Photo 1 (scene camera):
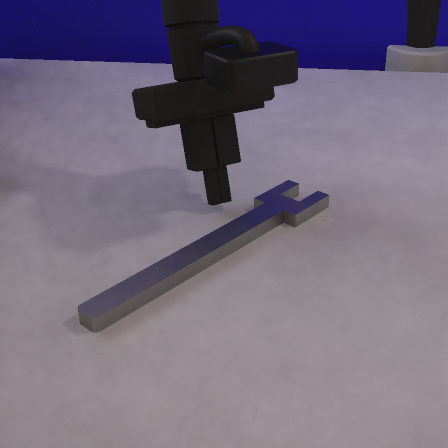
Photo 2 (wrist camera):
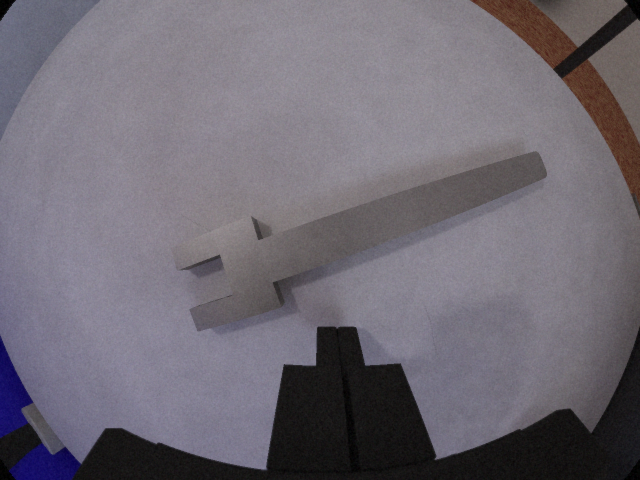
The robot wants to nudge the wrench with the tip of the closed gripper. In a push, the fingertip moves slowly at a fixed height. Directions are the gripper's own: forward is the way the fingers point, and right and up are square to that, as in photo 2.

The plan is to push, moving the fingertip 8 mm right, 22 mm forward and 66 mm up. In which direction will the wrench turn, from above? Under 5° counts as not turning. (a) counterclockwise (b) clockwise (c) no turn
b
